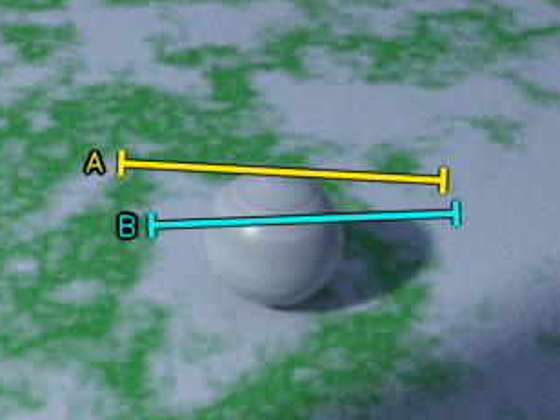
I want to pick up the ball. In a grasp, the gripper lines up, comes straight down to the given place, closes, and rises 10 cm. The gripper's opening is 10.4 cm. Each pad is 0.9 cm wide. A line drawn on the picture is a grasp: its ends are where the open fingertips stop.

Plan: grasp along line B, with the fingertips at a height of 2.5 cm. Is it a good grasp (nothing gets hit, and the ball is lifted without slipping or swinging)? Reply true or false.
true
